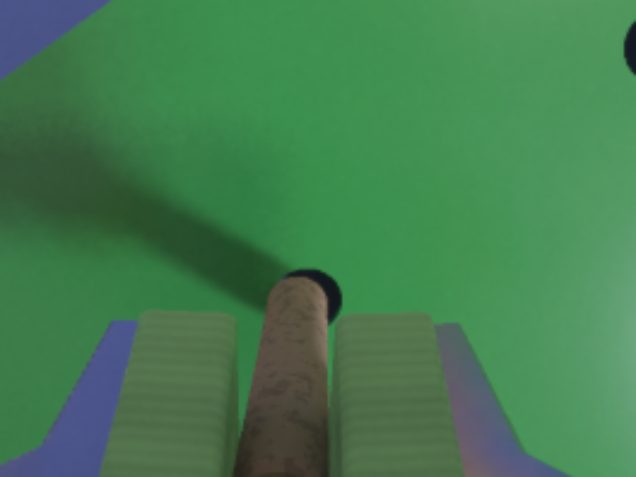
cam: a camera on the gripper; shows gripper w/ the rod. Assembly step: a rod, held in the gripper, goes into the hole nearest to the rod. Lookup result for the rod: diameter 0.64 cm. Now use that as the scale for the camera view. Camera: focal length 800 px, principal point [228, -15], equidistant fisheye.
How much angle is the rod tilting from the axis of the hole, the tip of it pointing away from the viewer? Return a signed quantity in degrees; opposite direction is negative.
0
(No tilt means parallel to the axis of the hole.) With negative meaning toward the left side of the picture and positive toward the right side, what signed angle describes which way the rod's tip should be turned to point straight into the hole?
-2°
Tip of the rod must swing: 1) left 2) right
1
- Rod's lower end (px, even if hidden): [297, 302]
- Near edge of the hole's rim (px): [305, 268]
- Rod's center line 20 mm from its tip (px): [290, 377]
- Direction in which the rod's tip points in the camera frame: [0.11, 0.05, 0.99]
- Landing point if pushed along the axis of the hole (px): [297, 301]
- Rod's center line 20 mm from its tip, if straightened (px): [298, 376]
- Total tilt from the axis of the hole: 2°
